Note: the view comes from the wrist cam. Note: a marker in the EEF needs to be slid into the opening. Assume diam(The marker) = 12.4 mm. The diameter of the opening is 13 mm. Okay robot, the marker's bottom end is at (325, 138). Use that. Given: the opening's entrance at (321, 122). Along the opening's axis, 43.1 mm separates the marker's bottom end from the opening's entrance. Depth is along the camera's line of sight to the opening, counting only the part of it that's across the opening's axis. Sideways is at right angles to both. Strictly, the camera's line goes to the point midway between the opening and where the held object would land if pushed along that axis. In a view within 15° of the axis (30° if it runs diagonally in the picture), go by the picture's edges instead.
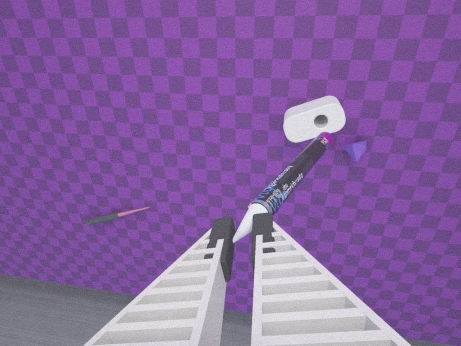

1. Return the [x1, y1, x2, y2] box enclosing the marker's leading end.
[319, 132, 332, 145]
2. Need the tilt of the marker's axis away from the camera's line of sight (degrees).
23
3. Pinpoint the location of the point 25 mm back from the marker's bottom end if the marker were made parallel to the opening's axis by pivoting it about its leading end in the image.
(328, 151)
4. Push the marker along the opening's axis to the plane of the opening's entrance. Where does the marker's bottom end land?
(321, 121)
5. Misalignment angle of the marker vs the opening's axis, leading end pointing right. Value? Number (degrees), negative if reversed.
19
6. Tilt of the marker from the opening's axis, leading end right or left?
right
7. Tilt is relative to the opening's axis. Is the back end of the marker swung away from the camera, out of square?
No
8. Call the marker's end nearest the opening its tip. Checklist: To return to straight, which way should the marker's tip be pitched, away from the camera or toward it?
The tip should be pitched 9° toward the camera.
